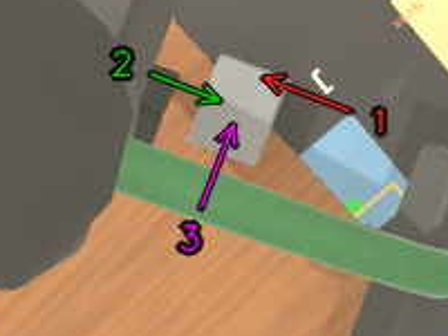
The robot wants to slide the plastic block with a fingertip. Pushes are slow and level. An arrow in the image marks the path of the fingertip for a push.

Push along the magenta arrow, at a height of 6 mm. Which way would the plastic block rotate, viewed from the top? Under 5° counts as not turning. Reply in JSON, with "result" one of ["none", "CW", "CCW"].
{"result": "none"}

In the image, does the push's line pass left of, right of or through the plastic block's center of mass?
Through it

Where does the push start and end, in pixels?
From (200, 208) to (233, 125)
